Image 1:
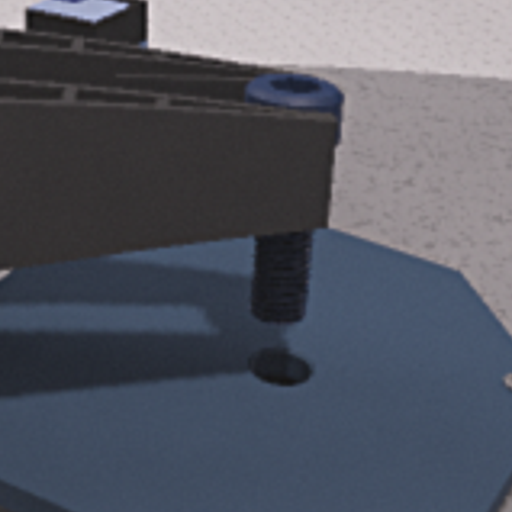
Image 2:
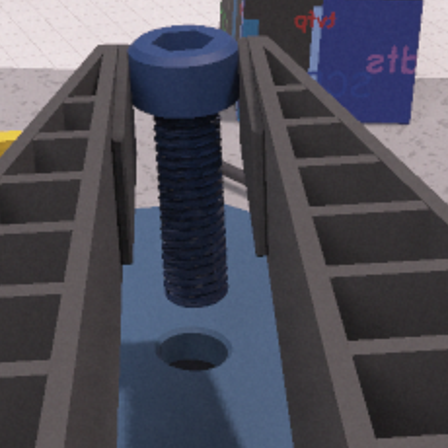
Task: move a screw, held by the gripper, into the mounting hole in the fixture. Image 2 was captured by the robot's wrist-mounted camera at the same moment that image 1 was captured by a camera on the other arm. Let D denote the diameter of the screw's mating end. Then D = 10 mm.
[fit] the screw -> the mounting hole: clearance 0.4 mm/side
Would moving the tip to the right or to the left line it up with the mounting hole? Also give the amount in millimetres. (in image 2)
0 mm
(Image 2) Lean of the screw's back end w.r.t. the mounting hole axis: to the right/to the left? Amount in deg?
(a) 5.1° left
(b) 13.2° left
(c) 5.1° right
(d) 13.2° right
a
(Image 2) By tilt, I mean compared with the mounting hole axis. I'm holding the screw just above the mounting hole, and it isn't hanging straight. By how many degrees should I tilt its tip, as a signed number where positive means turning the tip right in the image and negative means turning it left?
-5.1°
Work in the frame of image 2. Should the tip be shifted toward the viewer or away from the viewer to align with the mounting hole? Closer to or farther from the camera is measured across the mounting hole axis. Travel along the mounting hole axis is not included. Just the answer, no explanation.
away
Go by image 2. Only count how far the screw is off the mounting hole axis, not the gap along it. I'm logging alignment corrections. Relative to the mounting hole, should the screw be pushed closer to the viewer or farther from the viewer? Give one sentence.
It should be pushed farther from the viewer.
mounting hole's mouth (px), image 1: (281, 366)
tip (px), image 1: (277, 313)
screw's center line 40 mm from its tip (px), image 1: (295, 89)
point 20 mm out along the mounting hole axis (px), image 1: (291, 268)
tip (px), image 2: (196, 292)
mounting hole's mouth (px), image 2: (193, 348)
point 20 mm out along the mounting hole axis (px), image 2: (198, 234)
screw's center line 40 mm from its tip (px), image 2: (182, 44)
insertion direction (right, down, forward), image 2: [-0.05, 0.93, 0.37]
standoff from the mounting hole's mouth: 11 mm
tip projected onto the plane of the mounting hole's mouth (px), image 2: (193, 353)
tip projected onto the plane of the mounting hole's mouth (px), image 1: (273, 365)
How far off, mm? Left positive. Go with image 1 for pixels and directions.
2 mm
